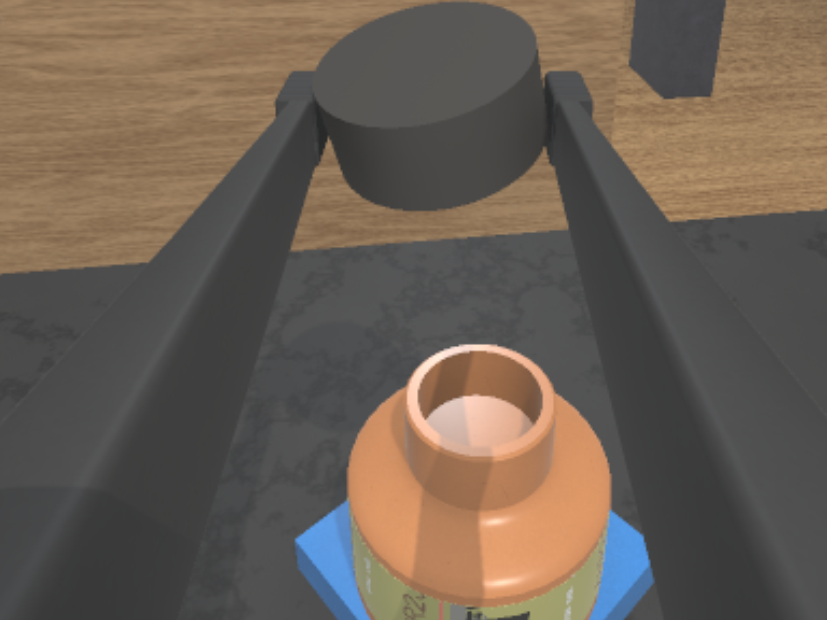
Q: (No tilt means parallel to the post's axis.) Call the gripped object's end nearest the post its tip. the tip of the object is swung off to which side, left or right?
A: right
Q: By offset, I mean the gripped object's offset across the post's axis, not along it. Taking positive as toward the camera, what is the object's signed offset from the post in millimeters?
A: +8.0 mm
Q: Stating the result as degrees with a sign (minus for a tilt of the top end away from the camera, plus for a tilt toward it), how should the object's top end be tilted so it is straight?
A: -12°
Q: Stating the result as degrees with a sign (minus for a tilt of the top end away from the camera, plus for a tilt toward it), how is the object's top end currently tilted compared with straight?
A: +12°
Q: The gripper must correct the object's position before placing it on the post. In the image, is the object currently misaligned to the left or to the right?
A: To the left
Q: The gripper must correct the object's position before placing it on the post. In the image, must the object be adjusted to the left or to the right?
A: To the right
